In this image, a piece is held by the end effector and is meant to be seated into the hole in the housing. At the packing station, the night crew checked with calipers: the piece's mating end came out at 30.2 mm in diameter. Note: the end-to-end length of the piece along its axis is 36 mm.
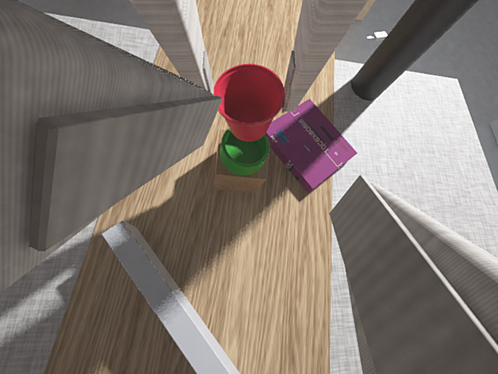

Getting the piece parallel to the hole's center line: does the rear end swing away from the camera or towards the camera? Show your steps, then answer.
Bottom at [248, 123]
30 mm back along its center line: [248, 98]
If it were straight, that would be at [257, 97]
The difference has a component of 3.4 px towards the camera
At about 1.26 px/mm, that's 3.4 / 1.26 = 2.7 mm
Its rear end leans asin(2.7 / 30) = 5° that way, so its bottom points away from the camera
Final answer: away
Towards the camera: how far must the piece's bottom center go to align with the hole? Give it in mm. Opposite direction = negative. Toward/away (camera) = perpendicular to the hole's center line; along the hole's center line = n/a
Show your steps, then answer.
Bottom at [248, 123], hole at [246, 144]
Gap along the axis ≈ 14.6 mm
Pushed straight in, it lands at [245, 133]
Its miss has a component of 9.9 px away from the camera
Scale that way ≈ 1.06 px/mm
Offset = 9.9 / 1.06 = 9.3 mm
Final answer: 9.3
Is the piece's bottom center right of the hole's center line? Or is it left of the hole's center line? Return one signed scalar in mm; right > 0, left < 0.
-3.3
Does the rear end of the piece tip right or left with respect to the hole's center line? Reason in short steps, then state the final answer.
Bottom at [248, 123]
30 mm back along its center line: [248, 98]
If it were straight, that would be at [257, 97]
The difference has a component of 7.9 px left
At about 1.56 px/mm, that's 7.9 / 1.56 = 5.1 mm
Its rear end leans asin(5.1 / 30) = 10° that way, so its bottom points right
Final answer: left
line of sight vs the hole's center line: 30°
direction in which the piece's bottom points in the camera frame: [0.00, 0.27, 0.96]
